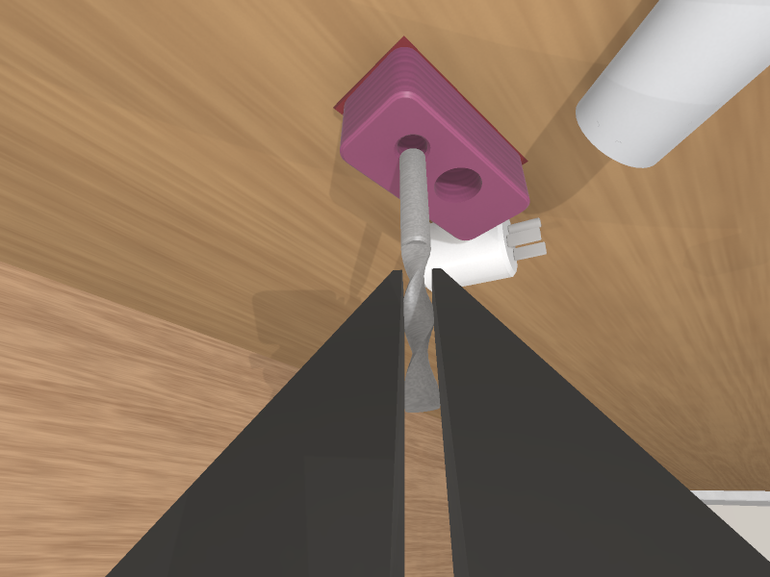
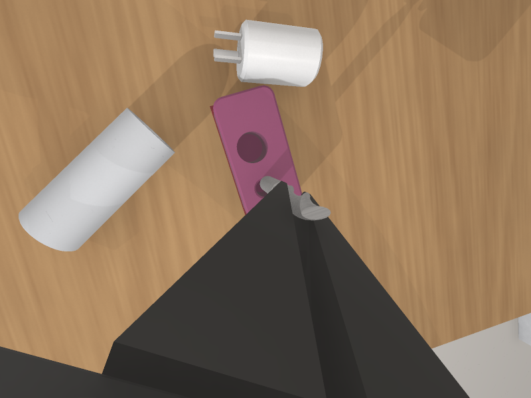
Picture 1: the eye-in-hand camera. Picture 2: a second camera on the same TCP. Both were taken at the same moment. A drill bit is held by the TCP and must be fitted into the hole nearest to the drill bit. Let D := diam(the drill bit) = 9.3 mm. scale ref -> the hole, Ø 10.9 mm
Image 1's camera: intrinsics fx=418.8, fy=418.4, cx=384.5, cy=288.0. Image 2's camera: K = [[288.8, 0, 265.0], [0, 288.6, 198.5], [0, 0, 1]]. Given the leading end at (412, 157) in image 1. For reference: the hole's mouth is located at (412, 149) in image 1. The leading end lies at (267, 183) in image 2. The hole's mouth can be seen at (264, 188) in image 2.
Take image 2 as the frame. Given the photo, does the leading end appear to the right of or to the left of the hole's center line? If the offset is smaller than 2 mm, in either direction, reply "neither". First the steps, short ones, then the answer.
Leading end at (267, 183), hole at (264, 188)
Gap along the axis ≈ 0.2 mm
Pushed straight in, it lands at (267, 183)
Its miss has a component of 2.4 px to the right
Scale that way ≈ 1.62 px/mm
Offset = 2.4 / 1.62 = 1.5 mm
=> neither
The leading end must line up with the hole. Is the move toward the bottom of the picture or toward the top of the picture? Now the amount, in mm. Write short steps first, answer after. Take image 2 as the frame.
Leading end at (267, 183), hole at (264, 188)
Gap along the axis ≈ 0.2 mm
Pushed straight in, it lands at (267, 183)
Its miss has a component of 4.8 px toward the top of the picture
Scale that way ≈ 1.63 px/mm
Offset = 4.8 / 1.63 = 2.9 mm
=> 2.9 mm down
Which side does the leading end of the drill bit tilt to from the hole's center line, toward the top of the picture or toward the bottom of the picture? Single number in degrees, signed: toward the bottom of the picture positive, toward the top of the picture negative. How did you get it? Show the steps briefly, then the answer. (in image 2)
Leading end at (267, 183)
50 mm back along its center line: (285, 194)
If it were straight, that would be at (286, 195)
The difference has a component of 0.7 px toward the top of the picture
At about 2.25 px/mm, that's 0.7 / 2.25 = 0.3 mm
Its rear end leans asin(0.3 / 50) = 0° that way
=> 0
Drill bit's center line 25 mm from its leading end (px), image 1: (414, 209)
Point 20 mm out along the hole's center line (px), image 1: (413, 190)
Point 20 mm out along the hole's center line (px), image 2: (270, 192)
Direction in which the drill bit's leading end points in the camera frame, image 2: [-0.16, -0.15, 0.98]
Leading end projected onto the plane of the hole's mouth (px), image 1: (412, 156)
